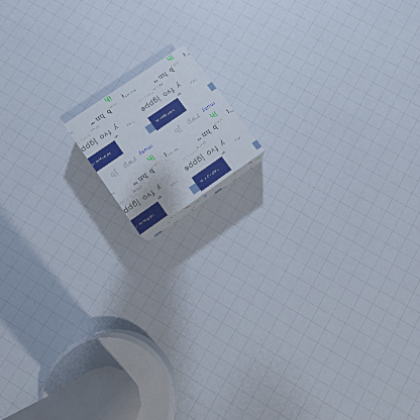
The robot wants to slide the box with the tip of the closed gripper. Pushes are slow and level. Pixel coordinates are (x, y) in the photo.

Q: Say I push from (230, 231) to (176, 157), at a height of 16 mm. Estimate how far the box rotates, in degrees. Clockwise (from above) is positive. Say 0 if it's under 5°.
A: 0
